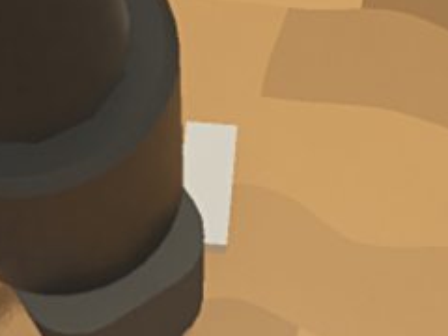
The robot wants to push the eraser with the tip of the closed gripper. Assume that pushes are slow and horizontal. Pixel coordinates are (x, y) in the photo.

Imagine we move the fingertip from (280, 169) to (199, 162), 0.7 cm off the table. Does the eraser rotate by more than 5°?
Yes
